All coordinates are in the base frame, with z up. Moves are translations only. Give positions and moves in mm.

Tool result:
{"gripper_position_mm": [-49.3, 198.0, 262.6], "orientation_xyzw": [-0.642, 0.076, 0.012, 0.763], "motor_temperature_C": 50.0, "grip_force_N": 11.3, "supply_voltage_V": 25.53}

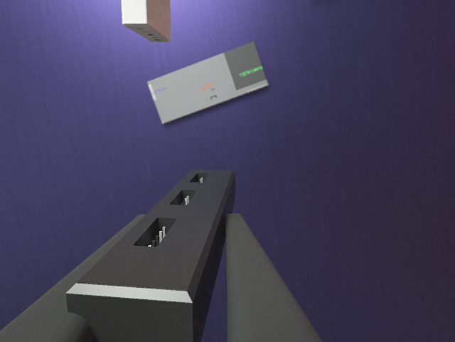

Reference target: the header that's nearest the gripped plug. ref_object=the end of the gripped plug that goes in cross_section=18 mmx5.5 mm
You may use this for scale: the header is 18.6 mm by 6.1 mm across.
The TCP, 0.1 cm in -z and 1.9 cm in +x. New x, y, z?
[-30.3, 198.0, 261.6]
